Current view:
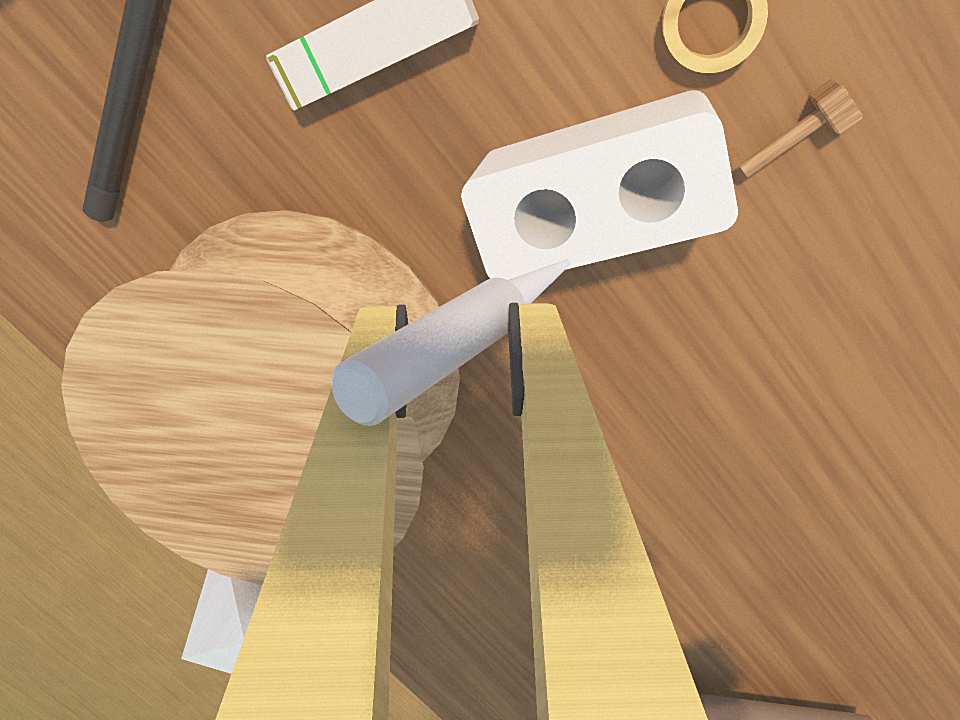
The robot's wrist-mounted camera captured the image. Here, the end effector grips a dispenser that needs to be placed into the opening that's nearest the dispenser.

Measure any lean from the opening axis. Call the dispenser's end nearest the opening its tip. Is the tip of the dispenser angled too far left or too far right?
Too far right
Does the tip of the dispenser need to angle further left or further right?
Further left
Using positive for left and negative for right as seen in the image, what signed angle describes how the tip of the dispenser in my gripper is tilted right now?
-21°
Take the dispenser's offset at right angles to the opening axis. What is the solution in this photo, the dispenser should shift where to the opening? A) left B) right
A
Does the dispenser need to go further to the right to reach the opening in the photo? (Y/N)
N
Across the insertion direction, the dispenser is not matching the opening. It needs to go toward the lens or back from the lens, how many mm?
Toward the lens, 1.4 mm.
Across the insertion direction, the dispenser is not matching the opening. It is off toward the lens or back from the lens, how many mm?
Back from the lens, 1.4 mm.
